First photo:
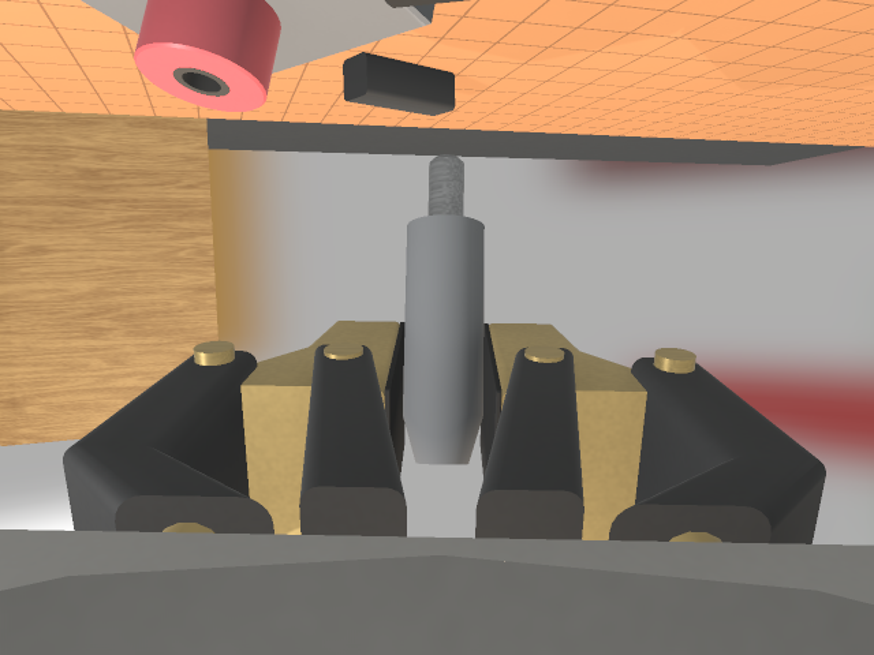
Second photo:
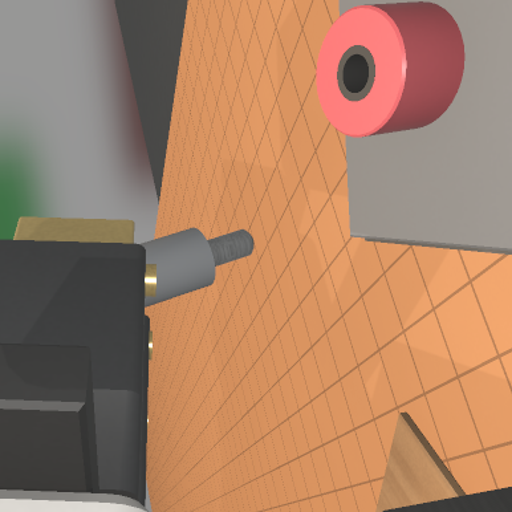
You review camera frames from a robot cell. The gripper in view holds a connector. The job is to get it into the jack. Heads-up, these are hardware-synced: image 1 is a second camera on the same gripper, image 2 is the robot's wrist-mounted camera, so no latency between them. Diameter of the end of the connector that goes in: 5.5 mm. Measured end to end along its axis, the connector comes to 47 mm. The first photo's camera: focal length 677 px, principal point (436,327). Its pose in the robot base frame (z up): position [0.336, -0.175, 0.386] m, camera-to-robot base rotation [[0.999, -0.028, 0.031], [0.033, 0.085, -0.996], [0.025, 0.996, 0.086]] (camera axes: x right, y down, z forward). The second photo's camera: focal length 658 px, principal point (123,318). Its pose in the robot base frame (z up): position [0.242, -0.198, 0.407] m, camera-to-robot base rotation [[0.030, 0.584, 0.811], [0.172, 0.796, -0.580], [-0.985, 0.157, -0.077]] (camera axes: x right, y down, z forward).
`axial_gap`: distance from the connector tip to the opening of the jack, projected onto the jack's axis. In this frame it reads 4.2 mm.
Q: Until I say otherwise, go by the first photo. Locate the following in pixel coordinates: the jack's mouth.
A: (201,82)
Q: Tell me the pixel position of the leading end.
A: (446,159)
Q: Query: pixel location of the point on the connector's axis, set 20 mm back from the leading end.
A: (444,284)
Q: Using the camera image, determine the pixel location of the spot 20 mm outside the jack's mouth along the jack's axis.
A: (173,207)
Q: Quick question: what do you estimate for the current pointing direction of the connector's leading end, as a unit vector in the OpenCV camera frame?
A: [0.02, -0.99, 0.15]
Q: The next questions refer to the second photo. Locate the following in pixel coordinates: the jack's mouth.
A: (355,73)
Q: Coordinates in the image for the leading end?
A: (249,241)
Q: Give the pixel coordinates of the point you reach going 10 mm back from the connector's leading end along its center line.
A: (205,255)
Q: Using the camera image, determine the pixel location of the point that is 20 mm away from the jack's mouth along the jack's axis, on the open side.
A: (248,85)
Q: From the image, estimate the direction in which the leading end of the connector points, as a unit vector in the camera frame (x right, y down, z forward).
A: [0.92, -0.31, 0.25]
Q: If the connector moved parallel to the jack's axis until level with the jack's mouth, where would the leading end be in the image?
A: (266,237)
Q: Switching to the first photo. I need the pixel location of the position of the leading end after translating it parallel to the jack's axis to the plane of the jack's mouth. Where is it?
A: (451,133)
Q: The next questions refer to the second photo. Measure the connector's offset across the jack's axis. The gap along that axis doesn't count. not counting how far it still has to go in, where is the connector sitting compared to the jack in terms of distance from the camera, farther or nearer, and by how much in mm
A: farther, 29 mm
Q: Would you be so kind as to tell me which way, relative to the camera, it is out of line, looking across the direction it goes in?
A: Away from the camera
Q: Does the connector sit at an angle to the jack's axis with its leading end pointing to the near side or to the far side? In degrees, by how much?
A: 5.3 degrees to the near side
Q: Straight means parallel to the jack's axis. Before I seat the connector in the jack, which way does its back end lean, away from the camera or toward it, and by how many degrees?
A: Away from the camera, by 5.3 degrees.
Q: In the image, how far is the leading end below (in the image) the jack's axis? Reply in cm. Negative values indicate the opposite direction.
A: 2.6
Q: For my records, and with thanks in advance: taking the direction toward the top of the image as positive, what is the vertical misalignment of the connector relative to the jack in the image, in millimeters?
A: -26 mm
